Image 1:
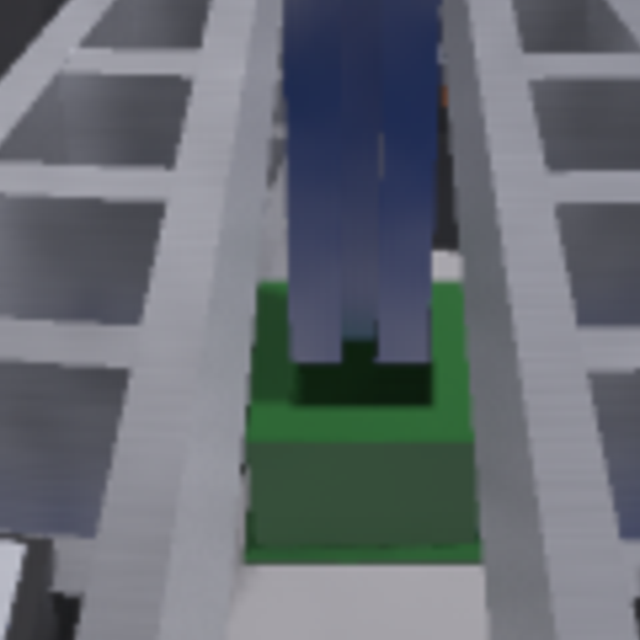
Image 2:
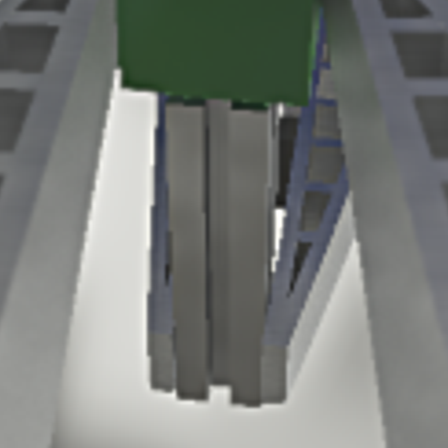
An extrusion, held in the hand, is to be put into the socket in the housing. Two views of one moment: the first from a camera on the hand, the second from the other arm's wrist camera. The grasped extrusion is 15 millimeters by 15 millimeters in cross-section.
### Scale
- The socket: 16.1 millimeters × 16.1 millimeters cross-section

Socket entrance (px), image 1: [363, 356]
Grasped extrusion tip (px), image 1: [359, 318]
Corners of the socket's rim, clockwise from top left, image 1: [296, 307], [430, 306], [435, 407], [291, 408]
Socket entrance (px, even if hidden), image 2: [227, 47]
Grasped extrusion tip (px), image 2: [224, 82]
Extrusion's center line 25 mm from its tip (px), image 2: [224, 212]
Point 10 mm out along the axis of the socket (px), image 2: [227, 100]
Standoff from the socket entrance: 6.4 mm
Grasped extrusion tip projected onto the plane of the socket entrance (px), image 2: [224, 47]
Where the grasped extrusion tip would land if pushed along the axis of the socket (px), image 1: [360, 355]
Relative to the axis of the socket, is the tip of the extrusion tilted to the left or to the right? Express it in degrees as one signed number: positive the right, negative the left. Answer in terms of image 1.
-1.0
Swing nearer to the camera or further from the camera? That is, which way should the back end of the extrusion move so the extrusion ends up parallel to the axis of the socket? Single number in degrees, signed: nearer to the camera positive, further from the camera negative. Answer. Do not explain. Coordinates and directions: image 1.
6.2
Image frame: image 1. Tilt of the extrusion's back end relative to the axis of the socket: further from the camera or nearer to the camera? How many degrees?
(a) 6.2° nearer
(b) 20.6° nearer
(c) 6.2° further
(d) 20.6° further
c
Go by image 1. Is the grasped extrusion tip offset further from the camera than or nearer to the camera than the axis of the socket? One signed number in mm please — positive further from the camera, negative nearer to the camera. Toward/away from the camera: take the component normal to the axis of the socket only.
0.2
